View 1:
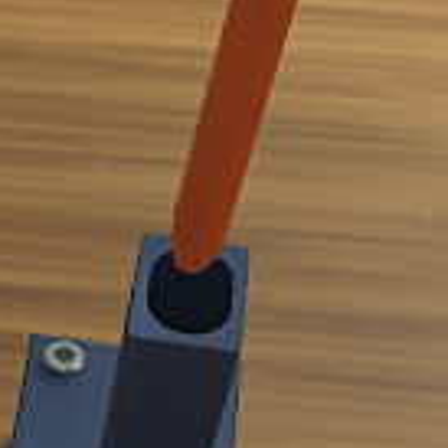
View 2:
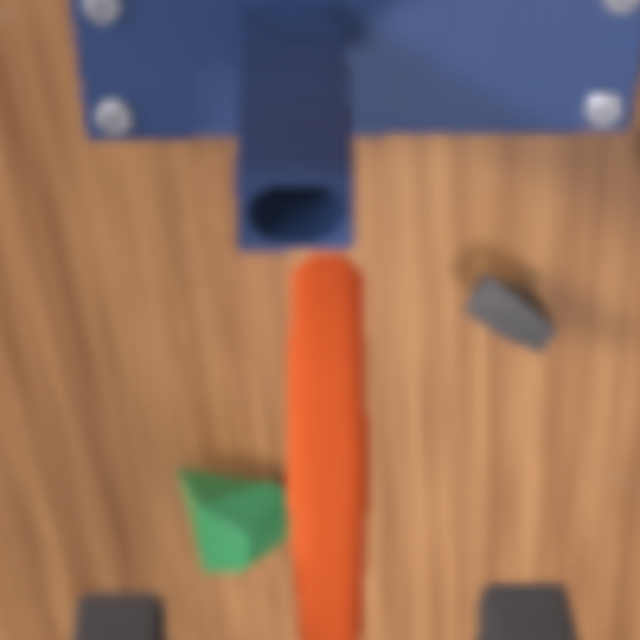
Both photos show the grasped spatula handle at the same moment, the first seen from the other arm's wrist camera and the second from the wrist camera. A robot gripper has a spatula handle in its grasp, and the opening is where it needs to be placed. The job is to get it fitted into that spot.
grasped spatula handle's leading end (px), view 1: (191, 254)
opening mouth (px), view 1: (190, 290)
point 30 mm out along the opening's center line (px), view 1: (239, 88)
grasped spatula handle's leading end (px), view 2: (327, 262)
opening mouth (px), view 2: (295, 214)
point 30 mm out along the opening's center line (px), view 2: (299, 350)
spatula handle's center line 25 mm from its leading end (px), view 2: (328, 376)
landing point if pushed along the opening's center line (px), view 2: (325, 220)
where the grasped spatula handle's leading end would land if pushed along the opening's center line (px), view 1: (176, 314)
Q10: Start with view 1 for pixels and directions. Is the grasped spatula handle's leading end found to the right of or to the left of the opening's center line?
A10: left
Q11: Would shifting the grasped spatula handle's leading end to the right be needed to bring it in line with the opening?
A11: yes
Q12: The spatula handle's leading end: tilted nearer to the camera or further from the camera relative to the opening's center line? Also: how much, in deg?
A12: 2° nearer
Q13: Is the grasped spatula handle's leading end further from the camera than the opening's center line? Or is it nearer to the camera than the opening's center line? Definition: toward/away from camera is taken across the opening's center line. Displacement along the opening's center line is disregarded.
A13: nearer
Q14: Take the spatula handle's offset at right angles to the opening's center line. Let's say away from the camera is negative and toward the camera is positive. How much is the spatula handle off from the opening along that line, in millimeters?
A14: +4.2 mm
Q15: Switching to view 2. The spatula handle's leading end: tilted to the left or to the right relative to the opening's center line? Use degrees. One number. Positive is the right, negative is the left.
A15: +1
